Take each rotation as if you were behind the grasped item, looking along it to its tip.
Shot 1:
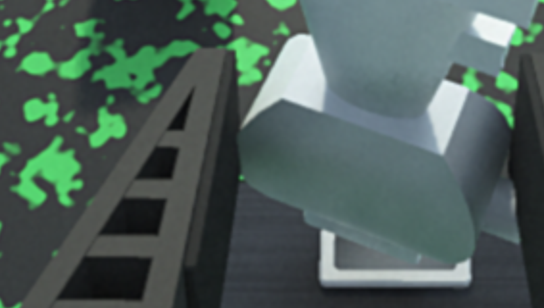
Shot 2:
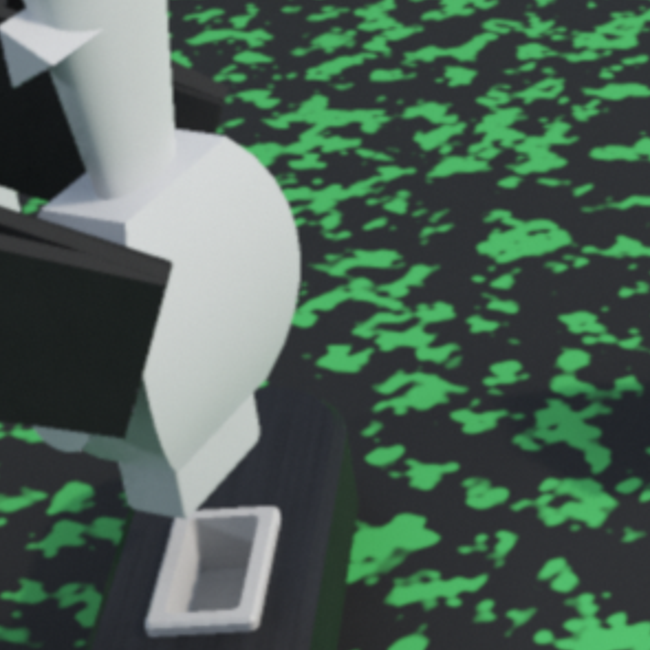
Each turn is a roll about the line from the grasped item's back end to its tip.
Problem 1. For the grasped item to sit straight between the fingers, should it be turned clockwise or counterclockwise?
counterclockwise
